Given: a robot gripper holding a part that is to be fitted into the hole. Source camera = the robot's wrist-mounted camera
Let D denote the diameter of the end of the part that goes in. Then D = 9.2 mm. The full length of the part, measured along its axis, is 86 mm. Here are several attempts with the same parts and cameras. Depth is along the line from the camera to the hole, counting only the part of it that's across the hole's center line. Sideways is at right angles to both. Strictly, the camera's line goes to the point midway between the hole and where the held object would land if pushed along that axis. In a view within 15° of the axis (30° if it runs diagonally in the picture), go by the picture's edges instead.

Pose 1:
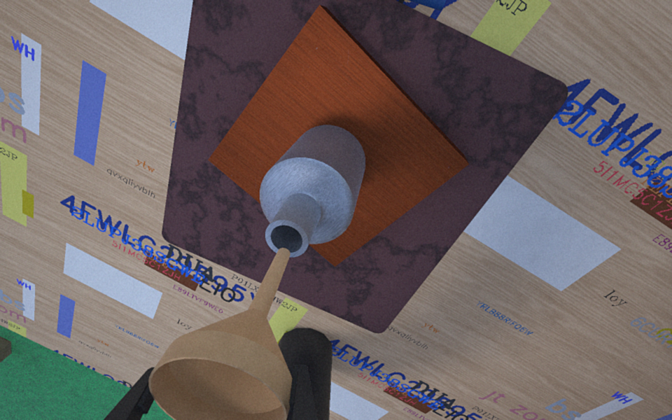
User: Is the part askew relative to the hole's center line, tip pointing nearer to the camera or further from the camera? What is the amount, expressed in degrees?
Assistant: Further, 1°

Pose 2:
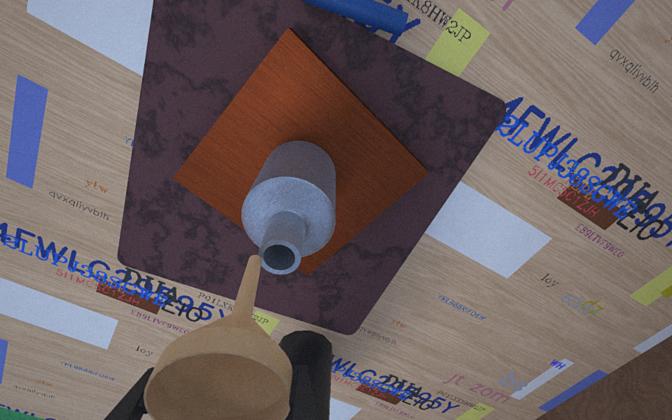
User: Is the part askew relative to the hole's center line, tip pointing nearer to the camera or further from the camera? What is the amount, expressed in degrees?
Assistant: Further, 5°

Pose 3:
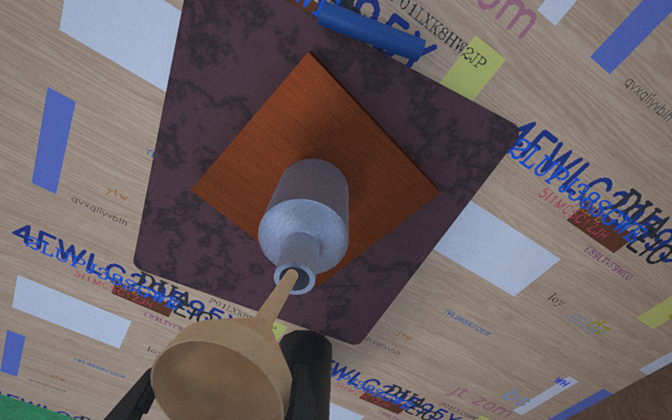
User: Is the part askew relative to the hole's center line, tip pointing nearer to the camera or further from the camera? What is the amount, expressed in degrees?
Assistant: Further, 9°
